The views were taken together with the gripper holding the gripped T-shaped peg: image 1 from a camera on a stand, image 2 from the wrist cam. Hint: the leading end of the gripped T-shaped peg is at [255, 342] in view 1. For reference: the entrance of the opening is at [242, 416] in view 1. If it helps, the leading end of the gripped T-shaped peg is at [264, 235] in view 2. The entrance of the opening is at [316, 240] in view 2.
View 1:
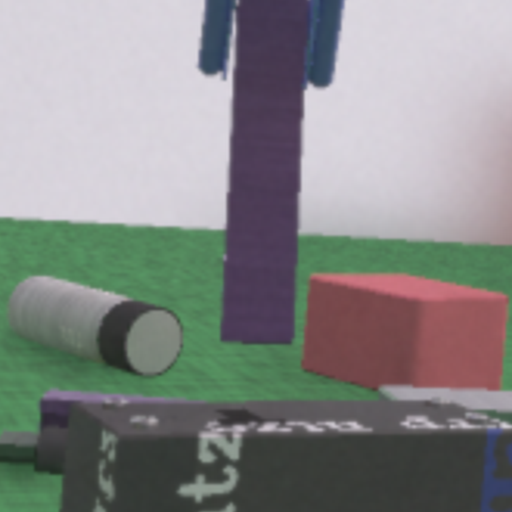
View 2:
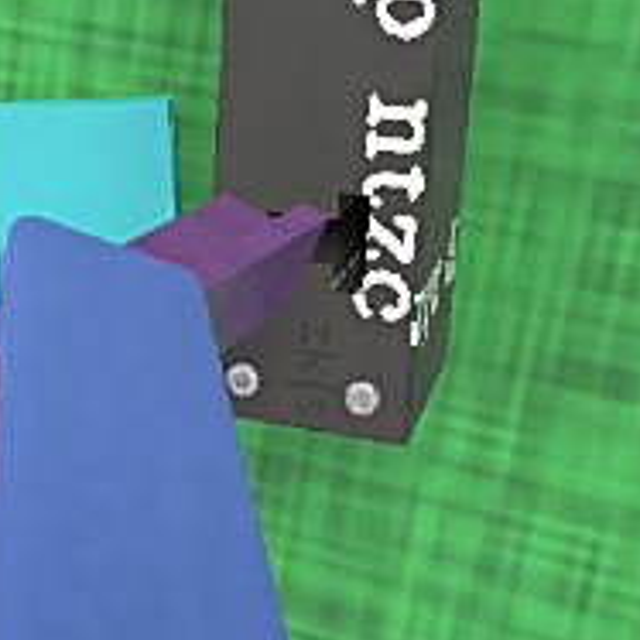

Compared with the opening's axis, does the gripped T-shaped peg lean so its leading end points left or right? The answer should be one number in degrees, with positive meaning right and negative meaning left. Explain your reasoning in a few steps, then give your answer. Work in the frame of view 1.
Leading end at [255, 342]
50 mm back along its center line: [269, 37]
If it were straight, that would be at [285, 35]
The difference has a component of 15.2 px left
At about 6.1 px/mm, that's 15.2 / 6.1 = 2.5 mm
Its back end leans asin(2.5 / 50) = 3° that way, so its leading end points right
Answer: 3
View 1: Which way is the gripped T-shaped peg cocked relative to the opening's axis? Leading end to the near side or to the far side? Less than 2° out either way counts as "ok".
near side
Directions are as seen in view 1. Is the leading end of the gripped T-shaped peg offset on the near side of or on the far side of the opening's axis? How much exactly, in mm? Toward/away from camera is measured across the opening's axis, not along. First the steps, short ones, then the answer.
View 1: leading end at [255, 342], opening at [242, 416]
View 2: leading end at [264, 235], opening at [316, 240]
Let g be the gap along the axis, d the offset away from view 1's camera, and s the offset to the right in view 1
s ≈ 1.1 mm
In view 1 it looks 11.7 mm out along the axis: 0.98 g + 0.18 d = 11.7
In view 2 it looks -4.5 mm across the axis (right is positive): -0.97 d - 0.26 s = -4.5
Solving: g = 11.1 mm, d = 4.3 mm
Answer: far side, 4.3 mm
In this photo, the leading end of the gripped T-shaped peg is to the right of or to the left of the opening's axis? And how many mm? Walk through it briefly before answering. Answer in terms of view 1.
Leading end at [255, 342], opening at [242, 416]
Gap along the axis ≈ 11.1 mm
Pushed straight in, it lands at [249, 411]
Its miss has a component of 6.7 px right
Scale that way ≈ 6.29 px/mm
Offset = 6.7 / 6.29 = 1.1 mm
Answer: right, 1.1 mm
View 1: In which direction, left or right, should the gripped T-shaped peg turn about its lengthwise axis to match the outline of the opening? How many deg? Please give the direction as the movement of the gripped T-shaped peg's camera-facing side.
right, 20°
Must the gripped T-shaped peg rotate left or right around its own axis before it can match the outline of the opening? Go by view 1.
right
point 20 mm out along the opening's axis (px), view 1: [254, 289]
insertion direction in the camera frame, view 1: [-0.09, 0.99, -0.06]
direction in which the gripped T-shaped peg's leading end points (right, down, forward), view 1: [-0.03, 0.99, -0.16]
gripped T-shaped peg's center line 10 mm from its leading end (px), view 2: [230, 255]
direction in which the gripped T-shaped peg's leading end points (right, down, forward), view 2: [0.49, -0.18, 0.85]
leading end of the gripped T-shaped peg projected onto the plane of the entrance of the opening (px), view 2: [287, 214]
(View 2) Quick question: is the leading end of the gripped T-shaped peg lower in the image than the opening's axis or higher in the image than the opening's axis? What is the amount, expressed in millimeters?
higher, 2.8 mm
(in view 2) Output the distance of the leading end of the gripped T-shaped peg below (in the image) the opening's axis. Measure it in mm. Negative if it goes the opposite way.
-2.8
